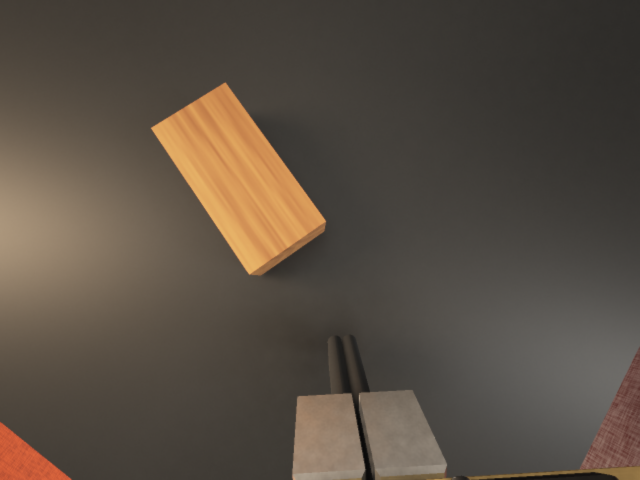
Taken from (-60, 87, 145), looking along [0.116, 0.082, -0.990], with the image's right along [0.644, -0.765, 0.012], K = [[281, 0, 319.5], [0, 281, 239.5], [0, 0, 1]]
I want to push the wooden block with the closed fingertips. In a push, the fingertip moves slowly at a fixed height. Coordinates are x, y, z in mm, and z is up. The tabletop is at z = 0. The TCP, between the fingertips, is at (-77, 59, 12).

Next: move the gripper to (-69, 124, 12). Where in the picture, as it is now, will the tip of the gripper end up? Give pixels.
(246, 243)

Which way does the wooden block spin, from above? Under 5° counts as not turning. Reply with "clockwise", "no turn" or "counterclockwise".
clockwise
